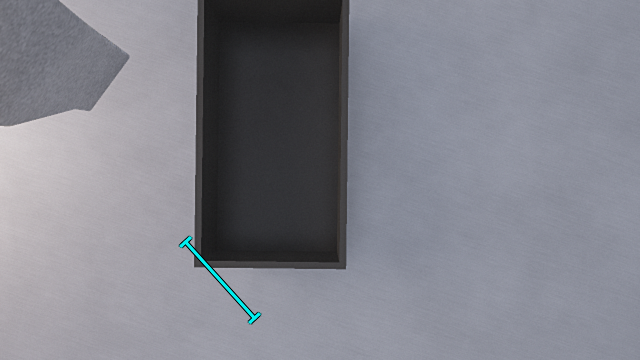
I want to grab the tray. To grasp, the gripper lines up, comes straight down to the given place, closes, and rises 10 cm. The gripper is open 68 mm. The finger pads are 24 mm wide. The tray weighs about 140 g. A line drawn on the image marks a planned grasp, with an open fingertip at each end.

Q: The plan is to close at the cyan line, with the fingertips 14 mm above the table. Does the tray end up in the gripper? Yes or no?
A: No
